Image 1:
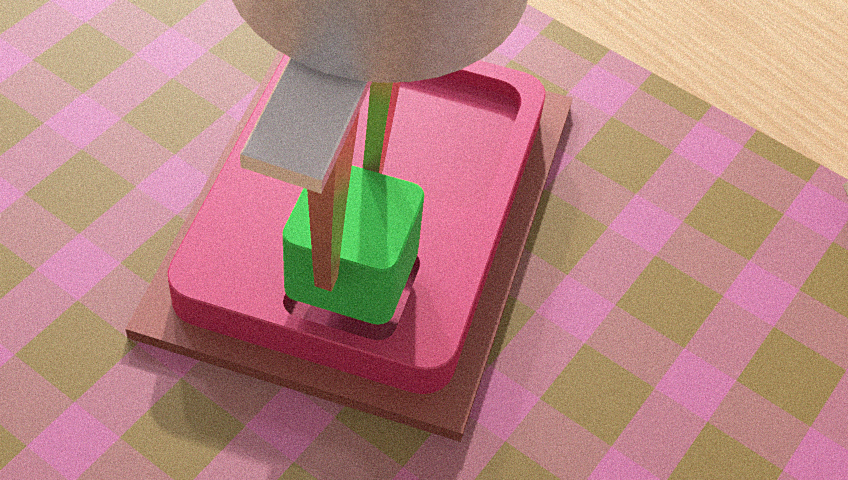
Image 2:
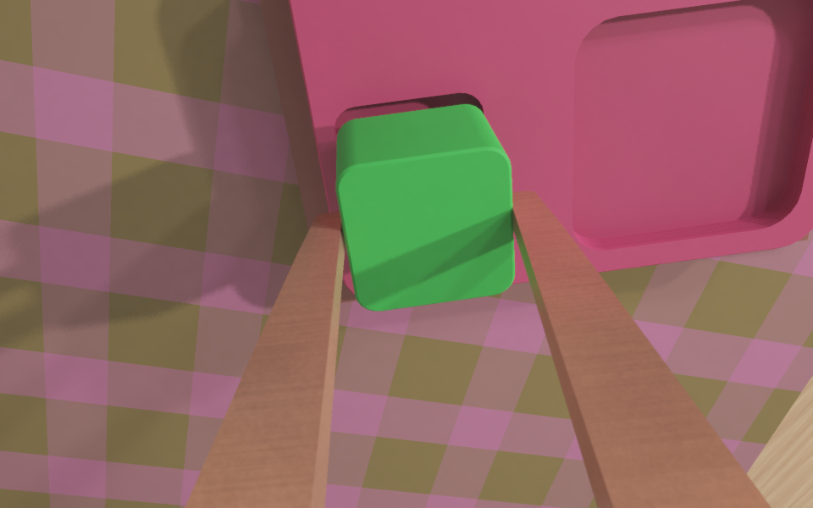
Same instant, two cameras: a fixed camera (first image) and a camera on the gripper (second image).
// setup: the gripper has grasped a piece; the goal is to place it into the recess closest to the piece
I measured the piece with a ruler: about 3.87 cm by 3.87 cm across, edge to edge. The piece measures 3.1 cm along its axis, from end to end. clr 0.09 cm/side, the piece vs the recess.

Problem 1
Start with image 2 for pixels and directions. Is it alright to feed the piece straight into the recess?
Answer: Yes. It's lined up and straight, so push it straight in.
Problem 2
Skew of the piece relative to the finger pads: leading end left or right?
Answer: left
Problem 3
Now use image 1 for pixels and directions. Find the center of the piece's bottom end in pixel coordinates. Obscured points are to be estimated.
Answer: (352, 269)
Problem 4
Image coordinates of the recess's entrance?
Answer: (352, 281)
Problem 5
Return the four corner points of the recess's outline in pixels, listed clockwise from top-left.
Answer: (318, 222), (424, 254), (389, 344), (277, 310)
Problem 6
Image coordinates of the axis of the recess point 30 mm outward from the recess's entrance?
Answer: (354, 229)
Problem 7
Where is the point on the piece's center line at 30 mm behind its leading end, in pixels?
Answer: (354, 215)
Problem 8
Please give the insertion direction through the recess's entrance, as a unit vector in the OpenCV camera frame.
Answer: [-0.06, 0.60, 0.80]
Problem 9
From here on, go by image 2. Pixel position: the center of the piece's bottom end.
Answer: (416, 180)
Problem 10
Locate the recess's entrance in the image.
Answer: (414, 170)
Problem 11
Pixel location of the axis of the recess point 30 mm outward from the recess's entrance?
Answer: (425, 219)
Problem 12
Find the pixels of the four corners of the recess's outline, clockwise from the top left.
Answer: (330, 109), (482, 89), (490, 224), (353, 242)
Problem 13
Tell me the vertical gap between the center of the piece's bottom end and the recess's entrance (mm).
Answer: 7 mm
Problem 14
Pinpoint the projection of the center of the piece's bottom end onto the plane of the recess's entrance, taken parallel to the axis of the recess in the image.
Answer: (414, 169)
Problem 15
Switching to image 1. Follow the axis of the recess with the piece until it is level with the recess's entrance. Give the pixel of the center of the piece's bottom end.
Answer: (351, 281)
